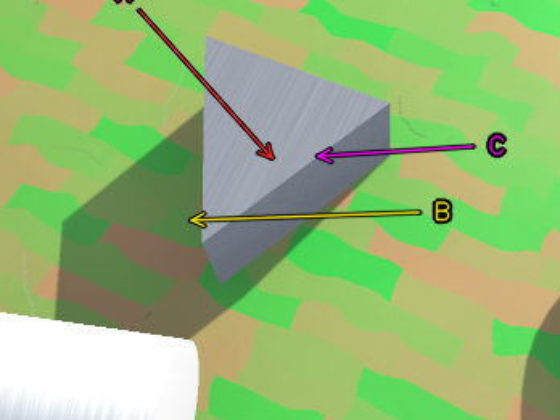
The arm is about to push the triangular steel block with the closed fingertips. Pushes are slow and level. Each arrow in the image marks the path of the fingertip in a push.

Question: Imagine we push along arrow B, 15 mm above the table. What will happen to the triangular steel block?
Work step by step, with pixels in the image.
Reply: The push goes from (419, 212) to (191, 220).
In the image, it goes mostly left.
The center of mass is at (272, 150).
The push's line passes below the center of mass.
Pushing left, below the center of mass, turns it clockwise.
Answer: It slides, and turns clockwise by about 25° (seen from above).
